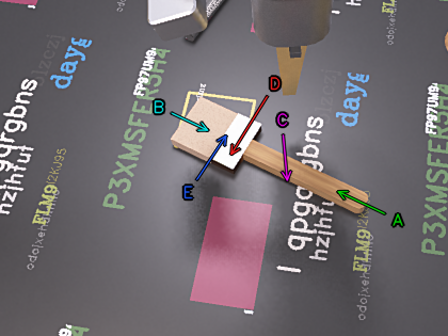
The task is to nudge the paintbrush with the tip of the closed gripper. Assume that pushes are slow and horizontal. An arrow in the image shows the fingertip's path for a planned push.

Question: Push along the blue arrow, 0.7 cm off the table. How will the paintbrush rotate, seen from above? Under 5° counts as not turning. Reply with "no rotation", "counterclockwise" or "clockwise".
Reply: clockwise

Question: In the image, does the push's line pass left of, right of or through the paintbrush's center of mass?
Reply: Left of it

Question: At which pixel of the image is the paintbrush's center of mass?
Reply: (250, 150)

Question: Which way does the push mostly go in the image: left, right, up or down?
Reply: up

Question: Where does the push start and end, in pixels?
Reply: From (196, 179) to (225, 136)
